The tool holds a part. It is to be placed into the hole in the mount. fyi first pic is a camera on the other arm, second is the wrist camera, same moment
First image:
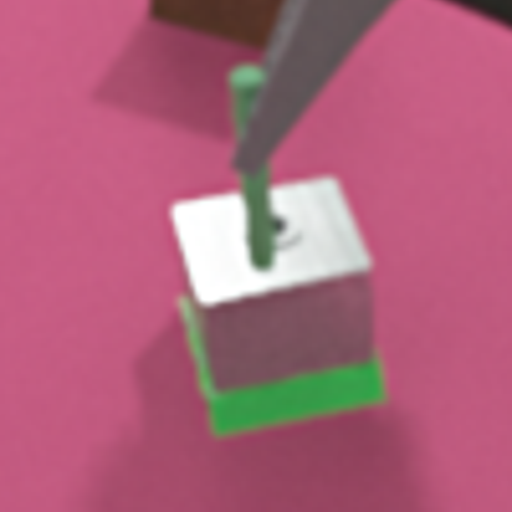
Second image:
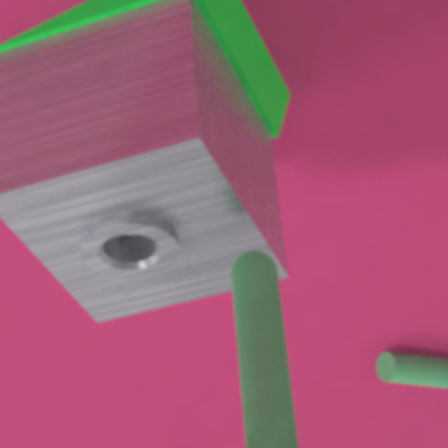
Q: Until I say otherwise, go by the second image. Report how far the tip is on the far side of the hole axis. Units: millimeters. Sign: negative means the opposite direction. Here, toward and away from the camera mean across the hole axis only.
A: -1
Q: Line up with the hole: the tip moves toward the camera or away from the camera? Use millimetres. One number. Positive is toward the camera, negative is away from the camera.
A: -1
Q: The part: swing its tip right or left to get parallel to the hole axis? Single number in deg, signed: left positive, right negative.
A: 0
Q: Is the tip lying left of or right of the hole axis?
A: right
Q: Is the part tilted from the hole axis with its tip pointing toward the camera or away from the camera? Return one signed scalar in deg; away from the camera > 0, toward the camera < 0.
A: 0
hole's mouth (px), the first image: [269, 224]
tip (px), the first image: [262, 270]
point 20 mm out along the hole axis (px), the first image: [263, 140]
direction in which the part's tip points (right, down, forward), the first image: [0.07, 0.85, 0.53]
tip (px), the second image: [252, 254]
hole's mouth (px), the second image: [130, 252]
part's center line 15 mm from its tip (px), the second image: [264, 369]
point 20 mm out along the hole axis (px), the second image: [131, 406]
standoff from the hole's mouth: 2 mm
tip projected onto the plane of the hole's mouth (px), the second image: [251, 243]
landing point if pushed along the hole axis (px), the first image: [263, 277]
